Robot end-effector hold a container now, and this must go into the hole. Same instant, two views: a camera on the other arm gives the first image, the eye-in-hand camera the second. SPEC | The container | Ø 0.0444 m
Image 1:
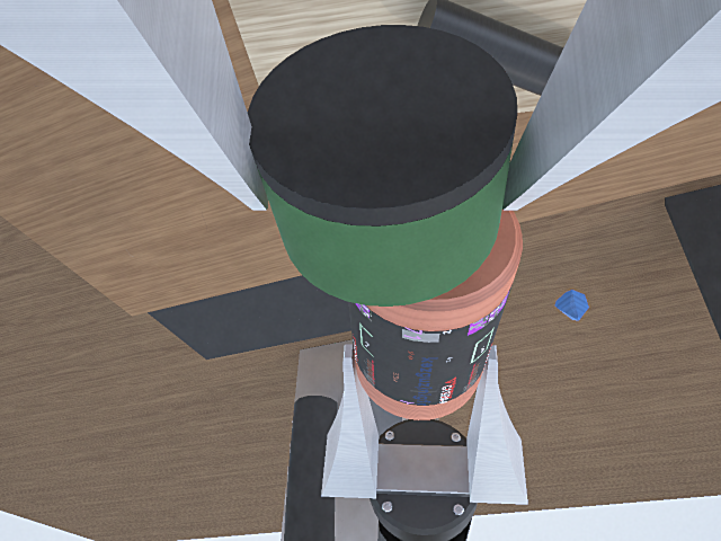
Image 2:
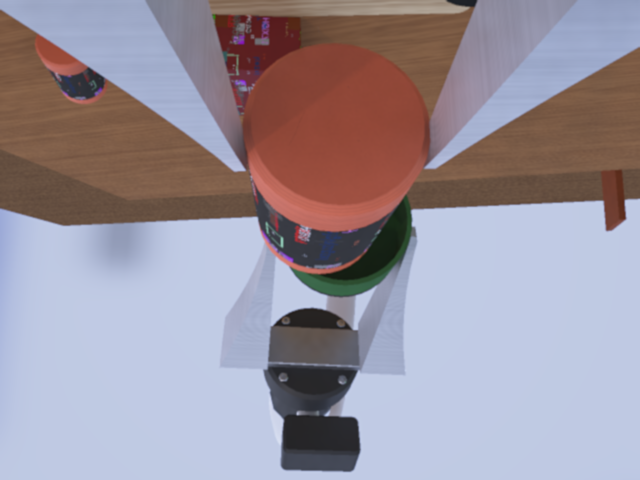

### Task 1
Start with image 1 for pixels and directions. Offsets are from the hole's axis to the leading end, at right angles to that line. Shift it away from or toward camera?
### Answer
Away
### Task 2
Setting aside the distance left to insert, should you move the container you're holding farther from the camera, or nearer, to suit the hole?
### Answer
Farther
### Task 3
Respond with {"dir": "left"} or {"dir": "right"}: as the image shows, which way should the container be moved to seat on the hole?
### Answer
{"dir": "left"}
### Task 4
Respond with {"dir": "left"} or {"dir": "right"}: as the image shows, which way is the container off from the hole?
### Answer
{"dir": "right"}
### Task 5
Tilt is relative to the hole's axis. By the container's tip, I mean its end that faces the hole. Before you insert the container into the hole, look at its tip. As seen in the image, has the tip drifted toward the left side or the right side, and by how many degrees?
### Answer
The right side, 3 degrees
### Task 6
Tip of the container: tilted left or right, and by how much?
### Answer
Right by 3°
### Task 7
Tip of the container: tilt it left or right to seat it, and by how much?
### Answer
Left by 3°
